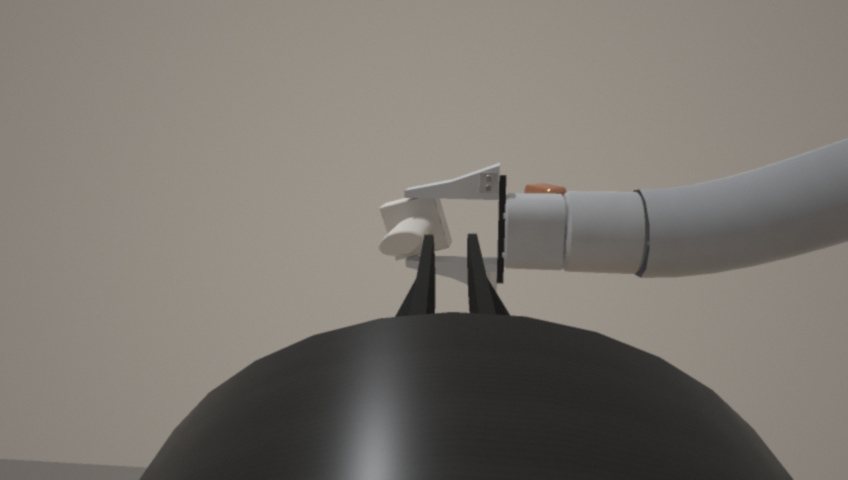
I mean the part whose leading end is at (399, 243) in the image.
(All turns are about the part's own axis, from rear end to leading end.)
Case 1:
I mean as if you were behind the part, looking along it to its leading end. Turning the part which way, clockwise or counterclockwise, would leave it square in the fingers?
Counterclockwise
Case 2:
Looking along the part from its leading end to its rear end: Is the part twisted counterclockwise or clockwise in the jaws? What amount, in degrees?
16 deg counterclockwise
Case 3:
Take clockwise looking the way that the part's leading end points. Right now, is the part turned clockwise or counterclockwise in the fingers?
Clockwise
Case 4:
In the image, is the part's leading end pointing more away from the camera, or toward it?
Toward
